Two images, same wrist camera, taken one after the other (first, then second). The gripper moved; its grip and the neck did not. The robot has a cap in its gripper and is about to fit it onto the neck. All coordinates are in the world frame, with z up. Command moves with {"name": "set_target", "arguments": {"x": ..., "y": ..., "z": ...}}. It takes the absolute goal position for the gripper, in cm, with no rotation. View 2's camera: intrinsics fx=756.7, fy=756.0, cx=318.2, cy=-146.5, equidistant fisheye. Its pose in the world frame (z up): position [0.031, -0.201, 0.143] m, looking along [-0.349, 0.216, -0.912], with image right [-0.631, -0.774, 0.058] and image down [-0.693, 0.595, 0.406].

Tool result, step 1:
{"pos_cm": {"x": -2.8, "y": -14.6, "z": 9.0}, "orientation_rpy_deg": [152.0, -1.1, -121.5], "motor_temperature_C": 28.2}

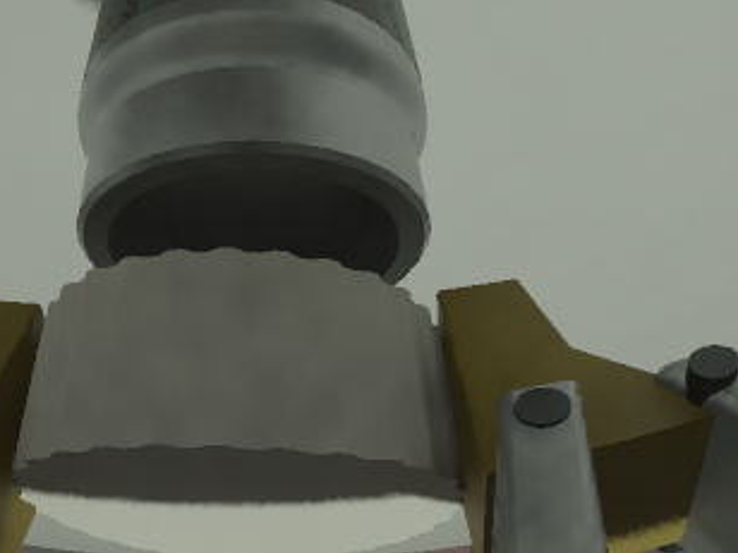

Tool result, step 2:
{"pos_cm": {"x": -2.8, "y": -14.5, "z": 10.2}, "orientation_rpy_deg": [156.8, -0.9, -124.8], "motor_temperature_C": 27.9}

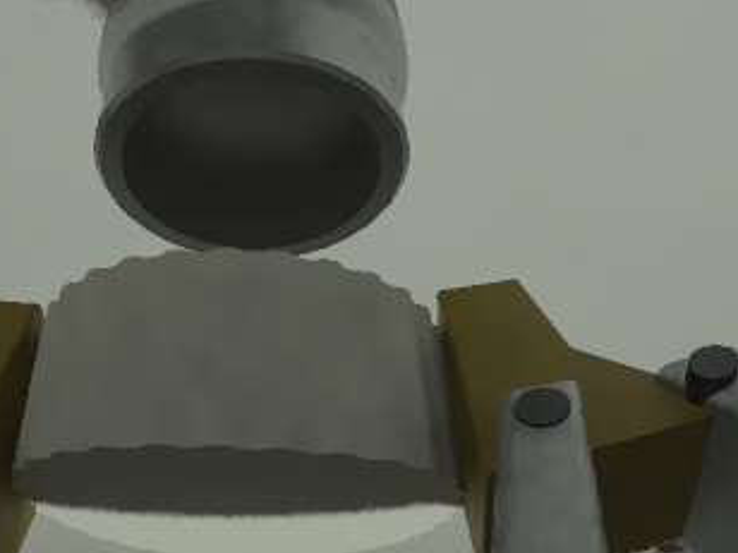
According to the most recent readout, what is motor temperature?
27.9 C
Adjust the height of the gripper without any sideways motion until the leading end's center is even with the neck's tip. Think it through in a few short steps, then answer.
Now at {"x": -2.8, "y": -14.5, "z": 10.2}
Move by {"x": 0.0, "y": 0.0, "z": -2.1}
x: -2.8 + 0.0 = -2.8
y: -14.5 + 0.0 = -14.5
z: 10.2 - 2.1 = 8.1
=> {"name": "set_target", "arguments": {"x": -2.8, "y": -14.5, "z": 8.1}}
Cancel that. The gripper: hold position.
{"name": "set_target", "arguments": {"x": -2.8, "y": -14.5, "z": 10.2}}
